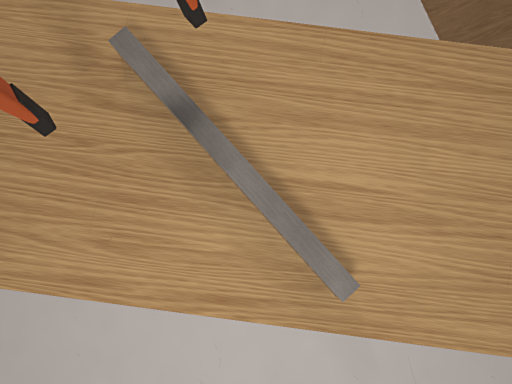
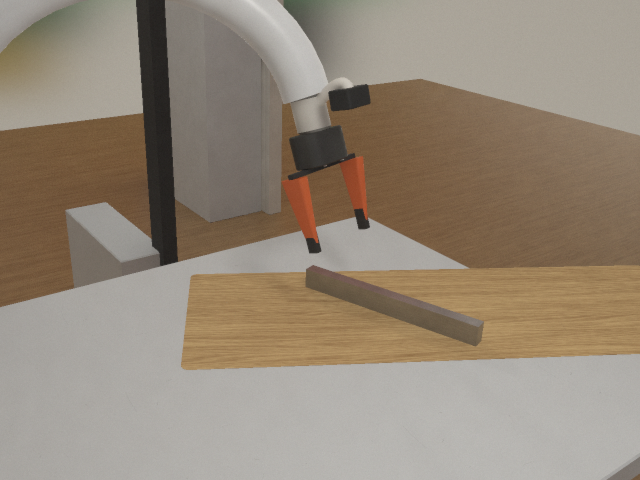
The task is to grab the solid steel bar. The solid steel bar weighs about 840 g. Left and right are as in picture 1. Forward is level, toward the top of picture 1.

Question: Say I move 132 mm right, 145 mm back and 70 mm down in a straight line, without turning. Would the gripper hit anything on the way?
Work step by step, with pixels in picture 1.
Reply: Path of the gripper's tip: (122, 70) to (339, 314)
Height above the table: 88 mm to 18 mm
Nothing is in the way.
Answer: No.
